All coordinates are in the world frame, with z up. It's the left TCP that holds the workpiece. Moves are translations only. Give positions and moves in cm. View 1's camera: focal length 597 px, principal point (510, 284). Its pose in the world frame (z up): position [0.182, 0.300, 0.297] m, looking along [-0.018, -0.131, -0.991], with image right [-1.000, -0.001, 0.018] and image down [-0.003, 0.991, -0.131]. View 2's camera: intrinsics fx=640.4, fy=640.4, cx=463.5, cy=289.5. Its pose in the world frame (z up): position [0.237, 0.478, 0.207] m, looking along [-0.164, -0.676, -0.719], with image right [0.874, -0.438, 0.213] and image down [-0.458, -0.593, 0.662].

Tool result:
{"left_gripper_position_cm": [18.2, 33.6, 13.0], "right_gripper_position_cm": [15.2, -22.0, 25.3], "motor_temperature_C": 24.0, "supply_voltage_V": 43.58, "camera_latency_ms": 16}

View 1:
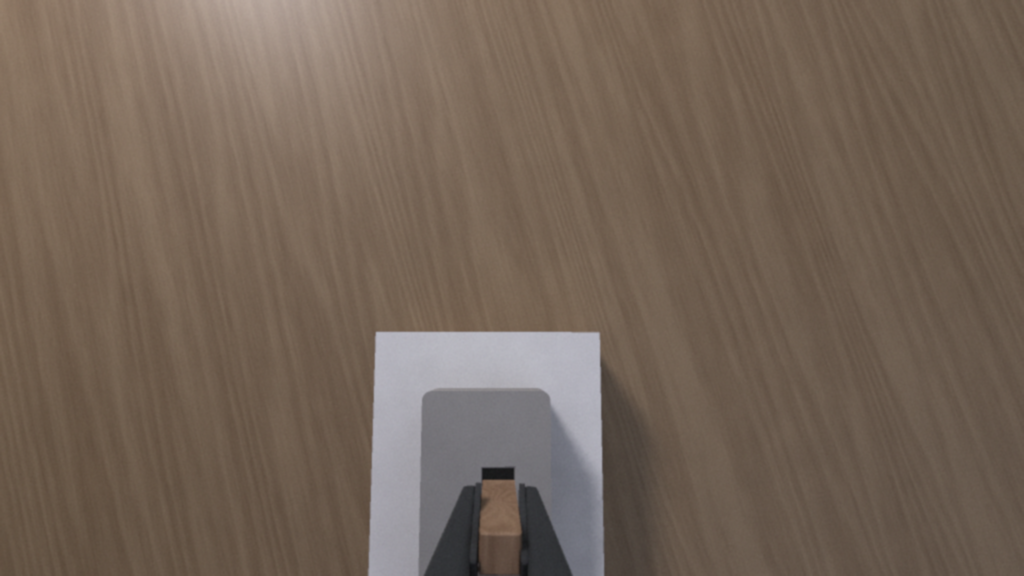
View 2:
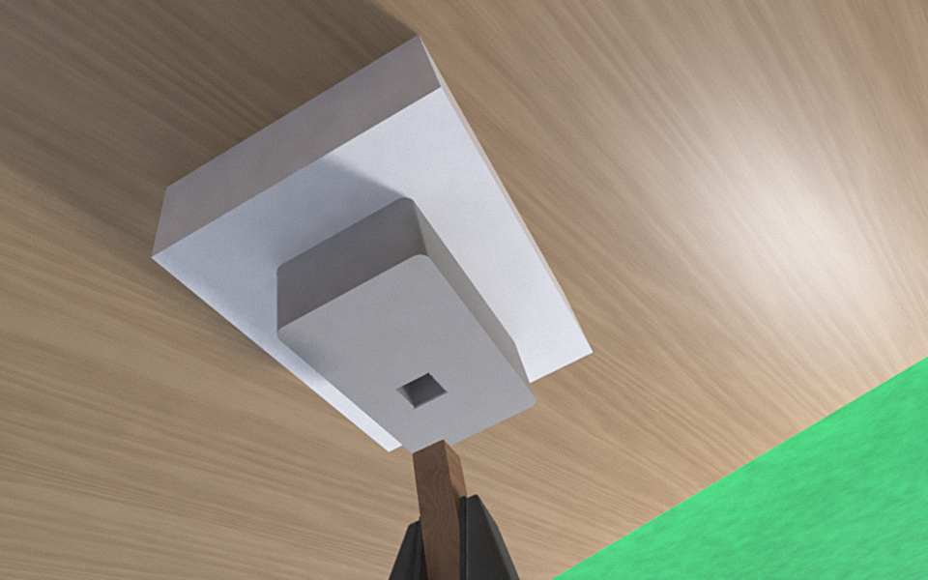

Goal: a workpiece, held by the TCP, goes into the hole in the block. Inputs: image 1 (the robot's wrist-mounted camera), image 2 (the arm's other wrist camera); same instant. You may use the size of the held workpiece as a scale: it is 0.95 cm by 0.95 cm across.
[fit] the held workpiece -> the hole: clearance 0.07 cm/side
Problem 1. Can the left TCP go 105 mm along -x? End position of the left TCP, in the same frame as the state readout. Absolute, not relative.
[7.7, 33.6, 13.0]
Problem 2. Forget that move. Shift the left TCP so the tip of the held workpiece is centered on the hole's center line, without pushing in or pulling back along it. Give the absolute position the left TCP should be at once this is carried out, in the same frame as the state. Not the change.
[18.2, 33.7, 13.0]
